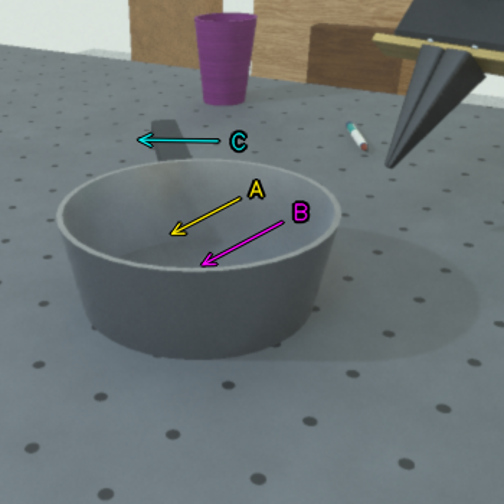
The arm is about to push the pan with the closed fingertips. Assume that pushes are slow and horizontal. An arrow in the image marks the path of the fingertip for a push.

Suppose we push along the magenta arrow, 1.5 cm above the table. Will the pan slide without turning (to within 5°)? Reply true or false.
true
